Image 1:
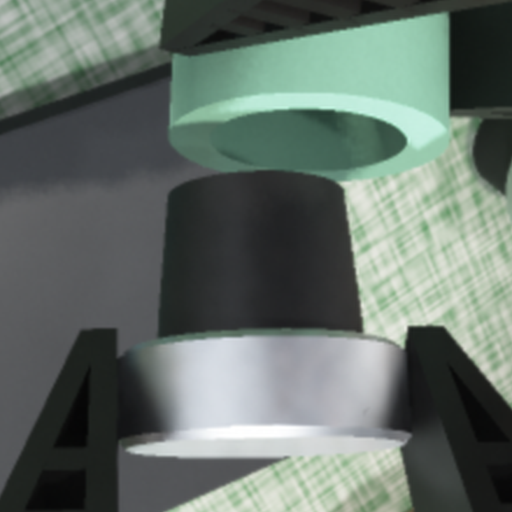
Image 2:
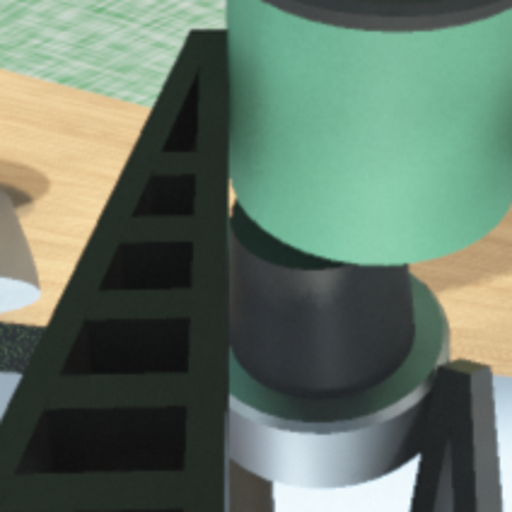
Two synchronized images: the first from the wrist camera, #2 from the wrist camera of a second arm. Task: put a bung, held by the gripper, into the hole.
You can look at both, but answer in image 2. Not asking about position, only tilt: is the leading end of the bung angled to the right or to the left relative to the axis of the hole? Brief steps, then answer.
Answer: Leading end at [315, 212]
30 mm back along its center line: [323, 374]
If it were straight, that would be at [311, 370]
The difference has a component of 12.2 px to the right
At about 6.76 px/mm, that's 12.2 / 6.76 = 1.8 mm
Its back end leans asin(1.8 / 30) = 3° that way, so its leading end points to the left
Final answer: left
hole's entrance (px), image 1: [307, 142]
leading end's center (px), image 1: [255, 196]
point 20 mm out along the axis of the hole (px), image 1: [304, 285]
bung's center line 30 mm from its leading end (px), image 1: [263, 422]
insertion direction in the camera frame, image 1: [0.05, -0.96, 0.26]
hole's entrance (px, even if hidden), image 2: [371, 166]
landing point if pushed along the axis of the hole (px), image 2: [317, 161]
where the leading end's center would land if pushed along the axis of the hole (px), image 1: [257, 134]
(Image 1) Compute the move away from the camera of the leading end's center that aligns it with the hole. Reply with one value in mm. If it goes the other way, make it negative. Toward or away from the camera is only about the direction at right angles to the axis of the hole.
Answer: +2.7
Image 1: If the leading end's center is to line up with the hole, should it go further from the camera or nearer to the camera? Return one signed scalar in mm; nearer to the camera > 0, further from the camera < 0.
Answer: -2.7
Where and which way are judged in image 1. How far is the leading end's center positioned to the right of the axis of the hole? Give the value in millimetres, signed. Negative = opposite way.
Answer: -6.8
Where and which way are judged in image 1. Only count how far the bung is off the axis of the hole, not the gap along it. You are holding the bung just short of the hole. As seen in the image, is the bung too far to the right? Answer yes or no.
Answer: No
